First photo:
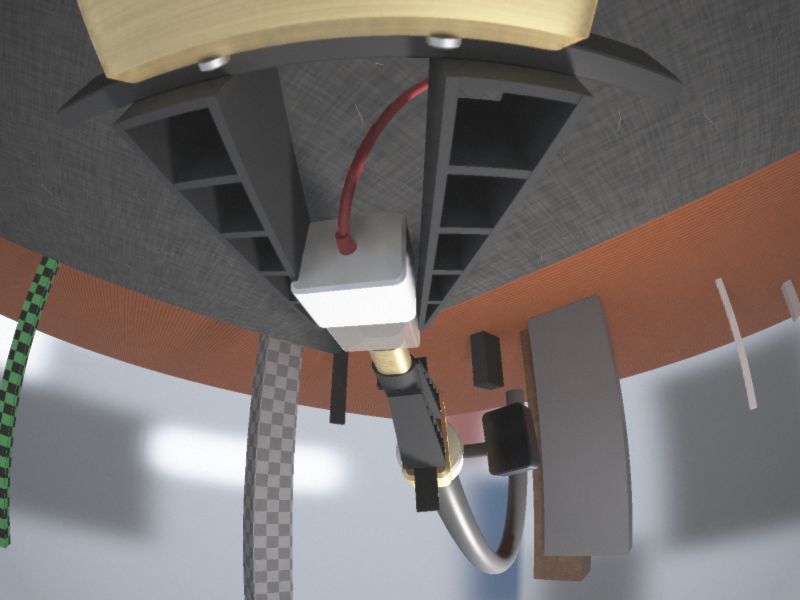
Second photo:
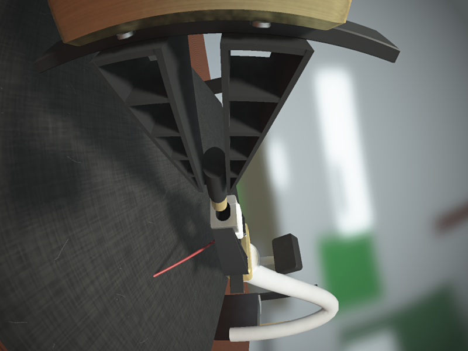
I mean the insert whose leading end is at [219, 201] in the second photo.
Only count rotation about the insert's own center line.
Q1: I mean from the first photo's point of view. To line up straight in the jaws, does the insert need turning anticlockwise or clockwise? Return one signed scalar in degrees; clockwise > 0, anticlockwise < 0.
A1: -4
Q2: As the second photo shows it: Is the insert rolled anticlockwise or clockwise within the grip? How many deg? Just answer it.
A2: Anticlockwise, 4°
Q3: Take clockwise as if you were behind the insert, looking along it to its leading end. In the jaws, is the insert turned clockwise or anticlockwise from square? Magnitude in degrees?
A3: Anticlockwise, 4°
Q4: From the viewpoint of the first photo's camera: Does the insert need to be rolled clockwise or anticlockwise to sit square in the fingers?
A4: Anticlockwise
